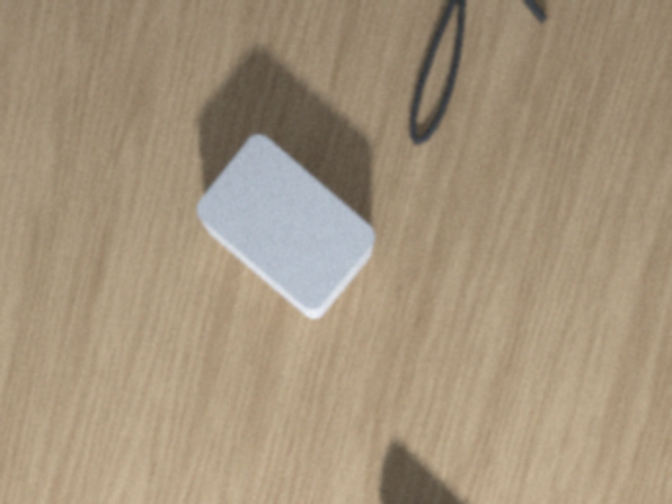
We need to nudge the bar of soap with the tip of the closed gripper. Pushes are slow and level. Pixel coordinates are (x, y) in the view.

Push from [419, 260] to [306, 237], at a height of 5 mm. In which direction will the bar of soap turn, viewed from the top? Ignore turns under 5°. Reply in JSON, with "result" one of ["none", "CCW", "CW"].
{"result": "none"}
